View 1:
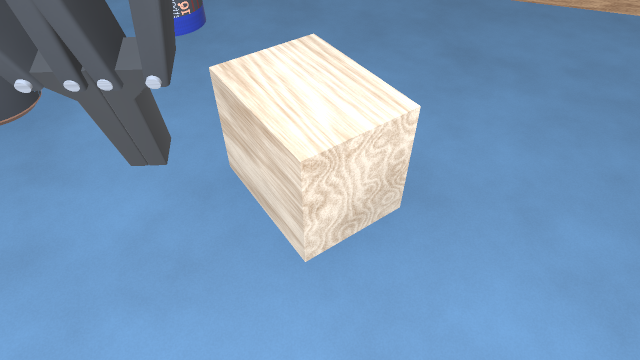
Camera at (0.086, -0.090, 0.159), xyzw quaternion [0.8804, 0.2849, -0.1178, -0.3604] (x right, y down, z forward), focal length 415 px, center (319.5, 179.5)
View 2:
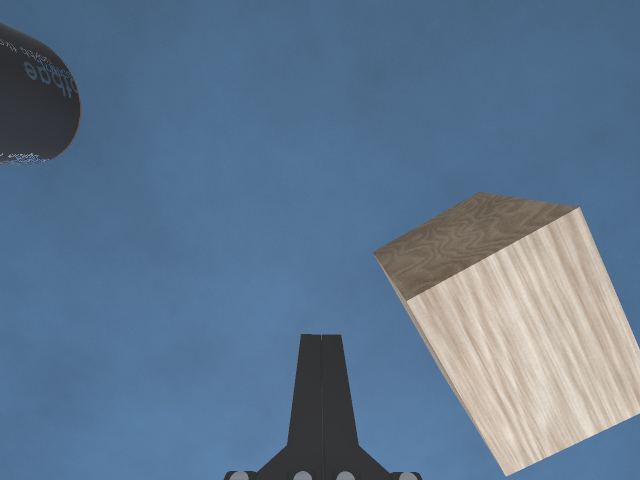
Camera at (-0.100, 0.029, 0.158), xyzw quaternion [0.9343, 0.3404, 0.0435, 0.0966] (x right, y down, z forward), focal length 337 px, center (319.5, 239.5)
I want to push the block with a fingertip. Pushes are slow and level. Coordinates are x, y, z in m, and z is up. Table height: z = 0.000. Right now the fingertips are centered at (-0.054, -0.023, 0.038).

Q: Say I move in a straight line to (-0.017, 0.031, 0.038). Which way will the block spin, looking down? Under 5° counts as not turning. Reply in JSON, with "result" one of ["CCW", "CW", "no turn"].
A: {"result": "CW"}

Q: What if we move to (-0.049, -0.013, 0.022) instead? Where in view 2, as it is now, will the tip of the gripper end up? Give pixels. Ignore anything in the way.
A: (342, 320)

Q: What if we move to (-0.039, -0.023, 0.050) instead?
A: (351, 388)
